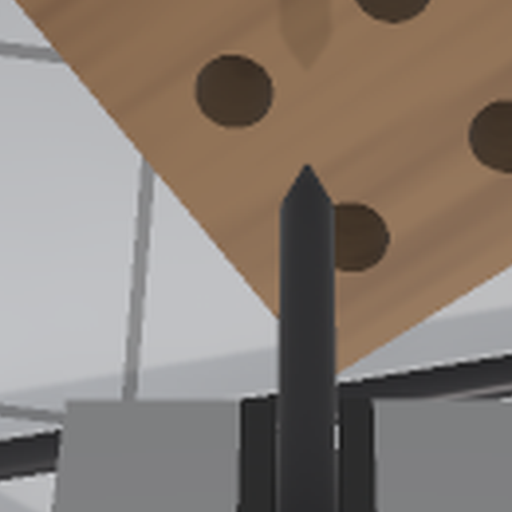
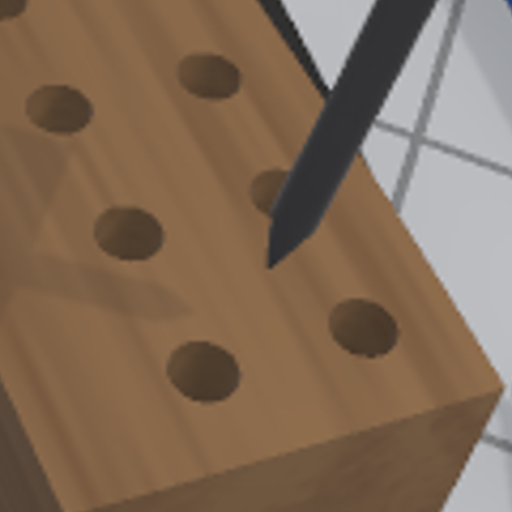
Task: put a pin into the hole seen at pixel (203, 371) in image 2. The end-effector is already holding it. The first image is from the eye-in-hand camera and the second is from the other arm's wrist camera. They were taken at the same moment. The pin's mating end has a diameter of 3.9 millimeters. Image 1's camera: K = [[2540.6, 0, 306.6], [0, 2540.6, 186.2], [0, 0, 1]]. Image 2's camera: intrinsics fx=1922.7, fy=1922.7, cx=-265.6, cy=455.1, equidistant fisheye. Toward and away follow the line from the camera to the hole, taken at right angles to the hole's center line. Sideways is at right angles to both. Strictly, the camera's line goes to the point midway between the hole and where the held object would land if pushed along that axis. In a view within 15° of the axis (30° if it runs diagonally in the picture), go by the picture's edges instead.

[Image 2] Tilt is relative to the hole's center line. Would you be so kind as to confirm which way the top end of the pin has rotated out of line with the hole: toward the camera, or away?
Away
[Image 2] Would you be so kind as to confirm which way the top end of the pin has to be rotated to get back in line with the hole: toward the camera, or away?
Toward
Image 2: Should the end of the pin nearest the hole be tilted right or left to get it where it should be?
right
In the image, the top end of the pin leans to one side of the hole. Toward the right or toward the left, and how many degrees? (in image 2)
Toward the right, 8°
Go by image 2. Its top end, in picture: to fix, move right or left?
left
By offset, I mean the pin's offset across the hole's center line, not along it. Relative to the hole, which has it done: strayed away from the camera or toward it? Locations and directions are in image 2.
away
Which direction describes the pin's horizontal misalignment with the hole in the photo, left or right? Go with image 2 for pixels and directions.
Right
